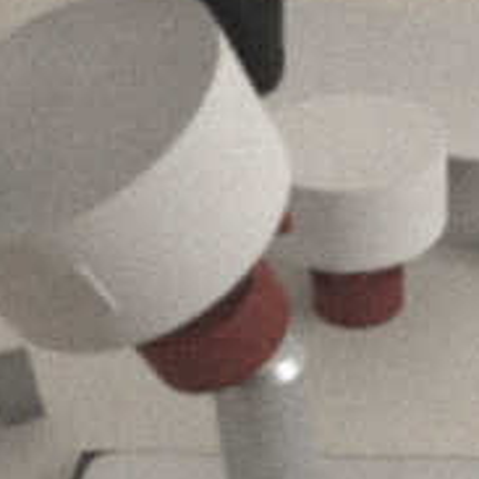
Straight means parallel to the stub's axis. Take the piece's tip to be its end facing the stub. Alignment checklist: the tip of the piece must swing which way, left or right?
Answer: left
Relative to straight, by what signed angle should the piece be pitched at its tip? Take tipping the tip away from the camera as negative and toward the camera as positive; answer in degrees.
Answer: +9°
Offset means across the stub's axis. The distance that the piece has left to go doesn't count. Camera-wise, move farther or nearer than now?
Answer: Farther
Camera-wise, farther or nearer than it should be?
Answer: Nearer
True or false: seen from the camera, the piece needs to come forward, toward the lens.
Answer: False
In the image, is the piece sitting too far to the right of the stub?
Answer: No
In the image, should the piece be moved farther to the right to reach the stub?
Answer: Yes
